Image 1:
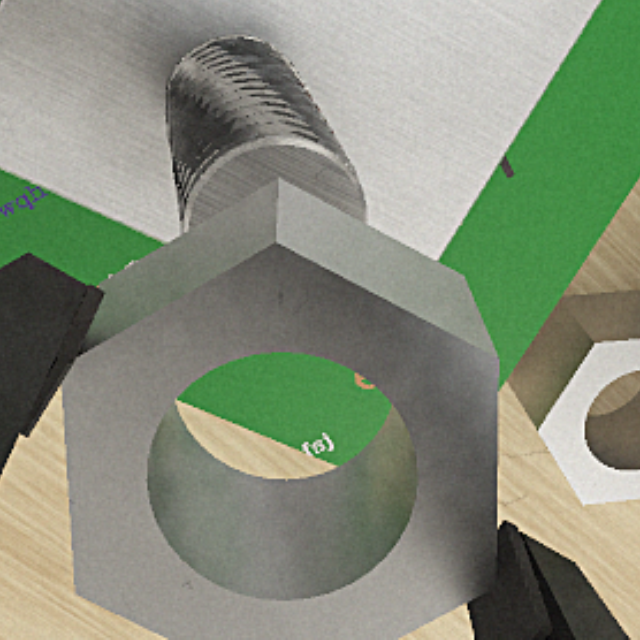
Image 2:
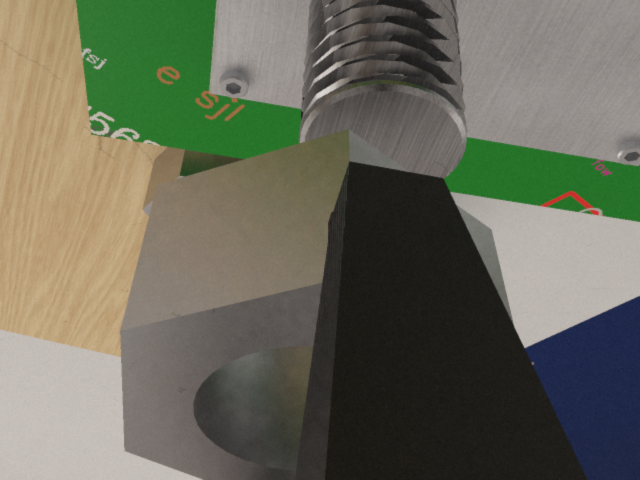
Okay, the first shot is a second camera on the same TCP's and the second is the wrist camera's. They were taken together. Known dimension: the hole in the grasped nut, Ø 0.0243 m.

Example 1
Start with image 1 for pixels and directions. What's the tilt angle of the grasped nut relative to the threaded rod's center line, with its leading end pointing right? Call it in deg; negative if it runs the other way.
+7
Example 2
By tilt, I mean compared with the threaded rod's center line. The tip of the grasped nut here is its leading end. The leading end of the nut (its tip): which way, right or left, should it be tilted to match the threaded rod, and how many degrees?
Left, 7°
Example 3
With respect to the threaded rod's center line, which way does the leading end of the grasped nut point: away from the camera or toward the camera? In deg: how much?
away, 8°
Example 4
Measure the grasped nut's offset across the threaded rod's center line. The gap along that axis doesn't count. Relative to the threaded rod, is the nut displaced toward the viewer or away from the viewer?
Away from the viewer
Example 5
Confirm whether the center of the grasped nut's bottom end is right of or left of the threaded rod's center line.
left
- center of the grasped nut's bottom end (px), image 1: (284, 376)
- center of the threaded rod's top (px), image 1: (277, 228)
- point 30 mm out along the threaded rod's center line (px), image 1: (319, 354)
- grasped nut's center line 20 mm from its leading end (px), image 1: (282, 476)
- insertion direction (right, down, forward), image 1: [-0.14, -0.28, 0.95]
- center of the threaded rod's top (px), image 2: (382, 149)
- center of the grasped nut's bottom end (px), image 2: (312, 270)
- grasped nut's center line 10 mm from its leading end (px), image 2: (311, 335)
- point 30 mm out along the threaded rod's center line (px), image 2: (382, 344)
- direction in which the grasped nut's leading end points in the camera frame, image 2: [0.01, -0.71, 0.71]
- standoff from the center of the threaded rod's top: 20 mm
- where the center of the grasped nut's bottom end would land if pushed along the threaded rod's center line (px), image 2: (320, 151)
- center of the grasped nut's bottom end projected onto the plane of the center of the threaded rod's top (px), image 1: (261, 290)
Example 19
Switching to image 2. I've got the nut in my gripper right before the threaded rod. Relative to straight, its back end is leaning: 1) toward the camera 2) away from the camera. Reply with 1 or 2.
1
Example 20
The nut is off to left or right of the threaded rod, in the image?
Left
